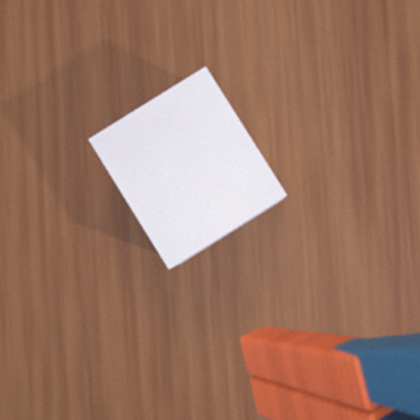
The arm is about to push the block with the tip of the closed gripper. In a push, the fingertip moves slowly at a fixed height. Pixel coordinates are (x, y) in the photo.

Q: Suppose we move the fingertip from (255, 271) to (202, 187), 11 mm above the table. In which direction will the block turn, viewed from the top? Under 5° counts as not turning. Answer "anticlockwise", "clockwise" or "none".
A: none

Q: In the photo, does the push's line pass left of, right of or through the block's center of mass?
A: Through it

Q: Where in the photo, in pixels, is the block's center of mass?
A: (193, 172)

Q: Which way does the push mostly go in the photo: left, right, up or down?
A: up
